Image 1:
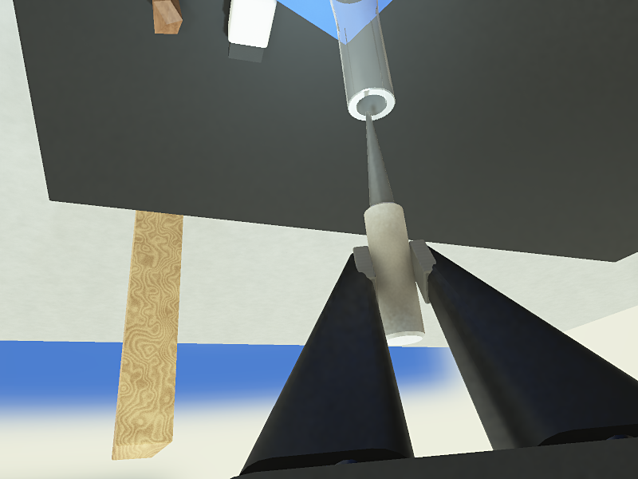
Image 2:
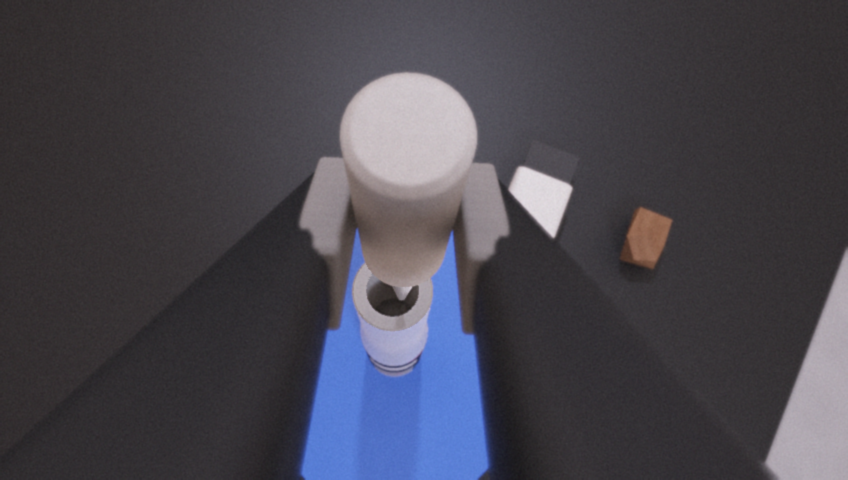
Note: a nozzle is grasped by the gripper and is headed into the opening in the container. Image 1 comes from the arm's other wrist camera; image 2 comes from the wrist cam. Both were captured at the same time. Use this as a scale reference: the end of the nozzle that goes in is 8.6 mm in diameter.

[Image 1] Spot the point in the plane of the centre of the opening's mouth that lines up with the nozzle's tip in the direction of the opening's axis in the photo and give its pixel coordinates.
(366, 102)
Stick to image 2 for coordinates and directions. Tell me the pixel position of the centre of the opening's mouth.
(392, 290)
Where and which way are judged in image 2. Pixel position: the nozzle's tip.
(401, 296)
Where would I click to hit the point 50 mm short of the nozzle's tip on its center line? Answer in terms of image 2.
(404, 232)
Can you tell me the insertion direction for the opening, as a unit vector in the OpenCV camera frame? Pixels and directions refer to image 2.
[-0.04, 0.26, 0.96]
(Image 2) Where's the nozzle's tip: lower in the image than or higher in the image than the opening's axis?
Lower
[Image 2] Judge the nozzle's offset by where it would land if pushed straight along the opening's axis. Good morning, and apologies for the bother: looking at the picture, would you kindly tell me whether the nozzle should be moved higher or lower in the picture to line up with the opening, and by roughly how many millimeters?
Higher, by 2.2 mm
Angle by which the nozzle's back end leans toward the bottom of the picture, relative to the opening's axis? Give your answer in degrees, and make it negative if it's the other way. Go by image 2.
0
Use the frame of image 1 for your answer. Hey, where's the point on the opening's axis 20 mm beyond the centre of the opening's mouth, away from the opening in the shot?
(378, 149)
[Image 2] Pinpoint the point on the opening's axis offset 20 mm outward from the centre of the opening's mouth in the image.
(391, 270)
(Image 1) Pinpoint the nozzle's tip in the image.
(367, 112)
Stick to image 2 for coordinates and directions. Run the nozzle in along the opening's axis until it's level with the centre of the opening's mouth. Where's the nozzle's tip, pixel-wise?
(401, 300)
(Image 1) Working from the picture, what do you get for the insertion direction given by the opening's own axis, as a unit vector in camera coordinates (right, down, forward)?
[-0.08, -0.90, 0.44]
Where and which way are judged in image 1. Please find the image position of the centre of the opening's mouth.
(371, 105)
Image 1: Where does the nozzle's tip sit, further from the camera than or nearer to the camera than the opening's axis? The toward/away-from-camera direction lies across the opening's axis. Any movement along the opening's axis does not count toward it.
Nearer
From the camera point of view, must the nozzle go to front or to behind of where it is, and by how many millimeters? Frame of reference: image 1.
To behind, 2.3 mm
